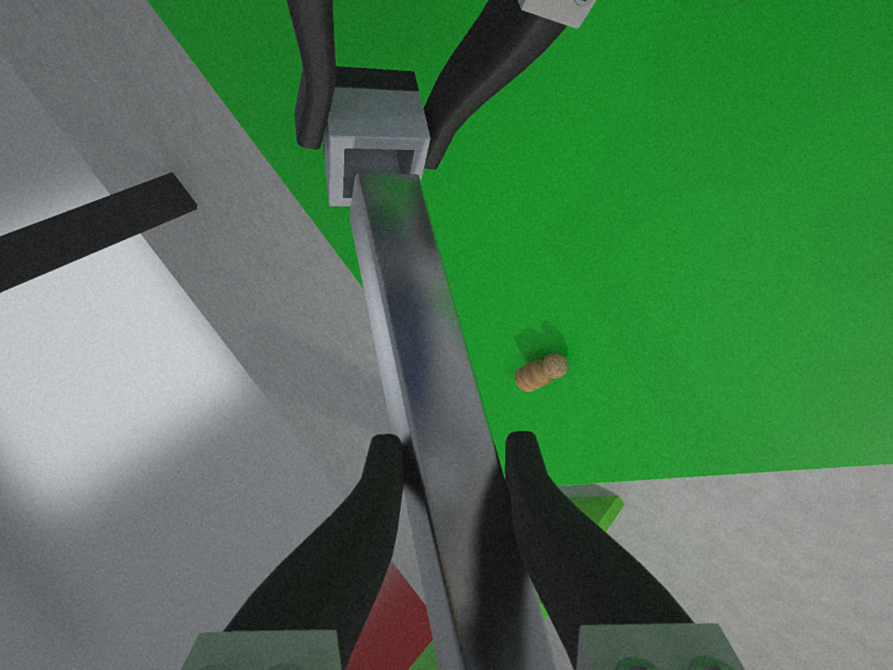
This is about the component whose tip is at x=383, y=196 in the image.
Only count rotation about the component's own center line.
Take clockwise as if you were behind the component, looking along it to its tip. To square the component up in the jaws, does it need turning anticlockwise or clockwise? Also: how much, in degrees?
Anticlockwise, 16.6 degrees
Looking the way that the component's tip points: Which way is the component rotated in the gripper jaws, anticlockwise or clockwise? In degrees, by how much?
Clockwise, 16.6 degrees
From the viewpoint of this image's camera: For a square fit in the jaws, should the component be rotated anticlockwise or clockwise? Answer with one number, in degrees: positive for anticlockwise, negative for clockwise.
+16.6
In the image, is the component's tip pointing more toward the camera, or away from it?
Away
